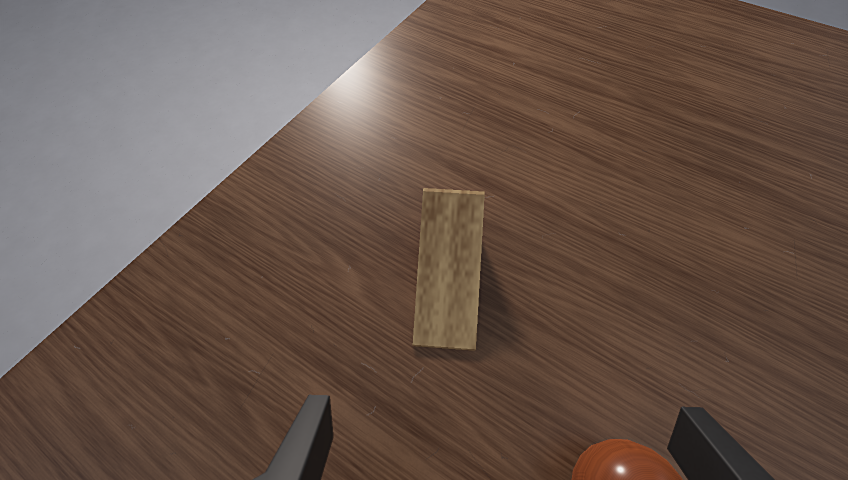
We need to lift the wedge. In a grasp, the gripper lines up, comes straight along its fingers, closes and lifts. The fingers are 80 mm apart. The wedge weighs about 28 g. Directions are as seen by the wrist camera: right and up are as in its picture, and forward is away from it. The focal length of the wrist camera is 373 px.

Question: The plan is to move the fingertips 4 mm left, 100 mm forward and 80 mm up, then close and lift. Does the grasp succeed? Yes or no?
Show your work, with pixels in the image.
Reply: Open fingertips: (372, 163) and (531, 167)
Their height above the table: 46 mm
Way in: clear.
Between the pads: nothing. They close 6 mm to the side of it.
Answer: No
